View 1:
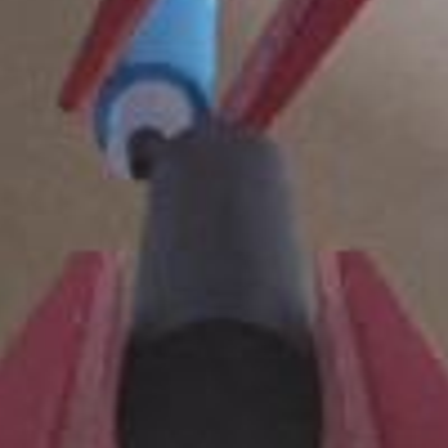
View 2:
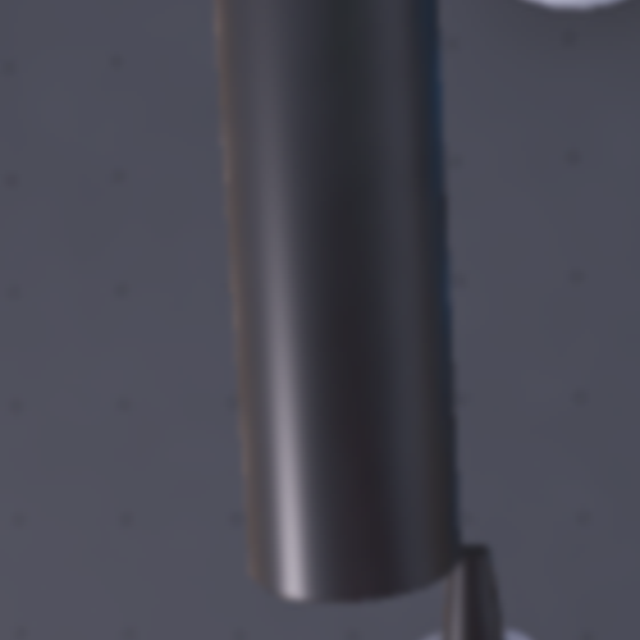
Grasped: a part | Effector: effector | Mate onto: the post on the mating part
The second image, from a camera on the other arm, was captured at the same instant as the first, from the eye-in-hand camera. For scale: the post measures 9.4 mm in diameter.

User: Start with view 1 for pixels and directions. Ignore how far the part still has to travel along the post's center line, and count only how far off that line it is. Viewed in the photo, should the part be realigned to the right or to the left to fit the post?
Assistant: Left

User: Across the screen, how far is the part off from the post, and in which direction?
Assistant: 8 mm to the right

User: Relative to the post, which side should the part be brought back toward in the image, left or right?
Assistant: Left

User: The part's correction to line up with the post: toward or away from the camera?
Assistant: Toward
